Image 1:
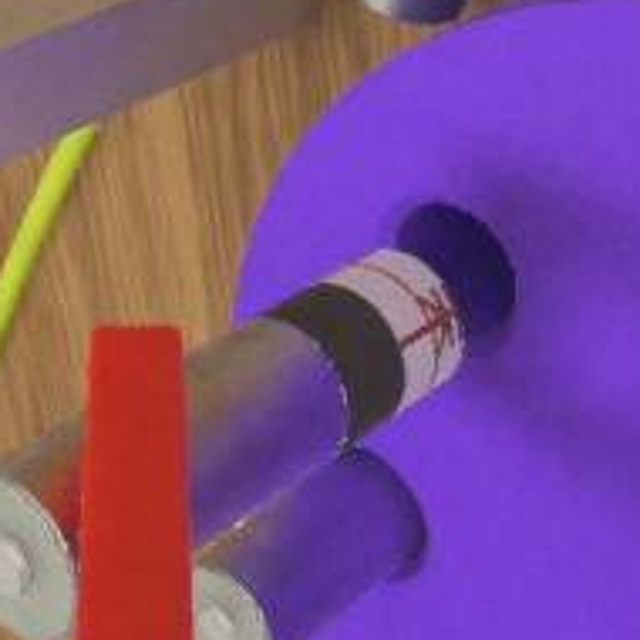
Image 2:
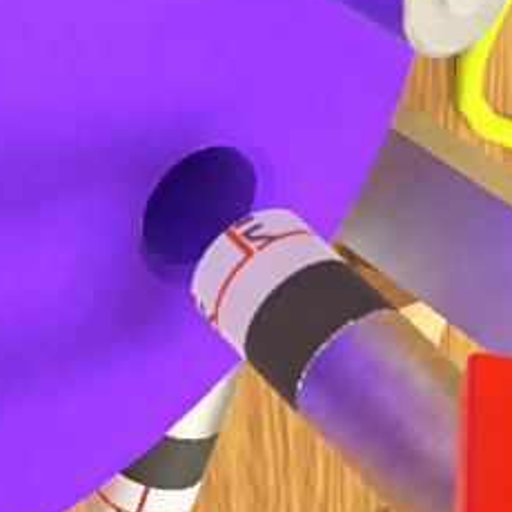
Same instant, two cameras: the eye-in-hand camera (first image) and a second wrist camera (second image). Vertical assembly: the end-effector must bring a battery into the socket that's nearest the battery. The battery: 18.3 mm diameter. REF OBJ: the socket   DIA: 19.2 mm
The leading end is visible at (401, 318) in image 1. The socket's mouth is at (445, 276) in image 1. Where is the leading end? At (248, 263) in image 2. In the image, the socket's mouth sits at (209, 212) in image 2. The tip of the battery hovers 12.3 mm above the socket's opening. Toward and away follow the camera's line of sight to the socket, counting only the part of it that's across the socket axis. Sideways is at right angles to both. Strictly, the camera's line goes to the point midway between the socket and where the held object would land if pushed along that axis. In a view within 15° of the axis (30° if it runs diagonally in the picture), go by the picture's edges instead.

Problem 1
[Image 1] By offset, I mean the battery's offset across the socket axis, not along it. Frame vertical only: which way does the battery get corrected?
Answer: Toward the top
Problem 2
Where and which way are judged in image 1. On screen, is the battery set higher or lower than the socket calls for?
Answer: lower
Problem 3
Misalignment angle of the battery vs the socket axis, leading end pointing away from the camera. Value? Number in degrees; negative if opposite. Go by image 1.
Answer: 5
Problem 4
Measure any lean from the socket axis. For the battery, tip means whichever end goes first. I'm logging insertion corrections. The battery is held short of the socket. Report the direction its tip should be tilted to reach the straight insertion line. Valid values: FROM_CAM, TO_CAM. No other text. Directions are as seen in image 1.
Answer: TO_CAM
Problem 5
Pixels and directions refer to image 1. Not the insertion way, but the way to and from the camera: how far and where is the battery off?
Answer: 2.0 mm too close to the camera
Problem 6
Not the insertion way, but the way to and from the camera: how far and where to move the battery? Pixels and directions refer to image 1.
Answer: 2.0 mm farther from the camera
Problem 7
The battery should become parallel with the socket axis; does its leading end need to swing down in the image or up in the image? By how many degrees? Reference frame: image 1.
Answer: up, 1 deg
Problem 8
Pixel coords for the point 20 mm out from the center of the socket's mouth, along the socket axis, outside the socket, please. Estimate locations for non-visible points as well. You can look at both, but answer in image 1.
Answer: (348, 341)
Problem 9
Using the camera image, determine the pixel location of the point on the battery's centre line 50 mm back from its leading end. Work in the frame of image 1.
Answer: (120, 493)
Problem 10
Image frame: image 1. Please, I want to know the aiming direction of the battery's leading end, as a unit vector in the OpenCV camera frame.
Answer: [0.66, -0.29, 0.69]
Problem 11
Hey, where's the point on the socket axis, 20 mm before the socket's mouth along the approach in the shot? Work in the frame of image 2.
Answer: (298, 282)
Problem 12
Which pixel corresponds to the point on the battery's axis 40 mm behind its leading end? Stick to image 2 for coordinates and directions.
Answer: (438, 449)
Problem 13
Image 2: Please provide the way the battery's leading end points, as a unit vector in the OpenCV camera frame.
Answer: [-0.68, -0.55, 0.49]
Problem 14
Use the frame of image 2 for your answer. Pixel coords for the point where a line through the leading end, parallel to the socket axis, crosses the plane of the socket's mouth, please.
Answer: (195, 220)
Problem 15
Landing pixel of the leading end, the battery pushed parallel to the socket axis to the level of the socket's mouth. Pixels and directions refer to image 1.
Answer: (460, 279)
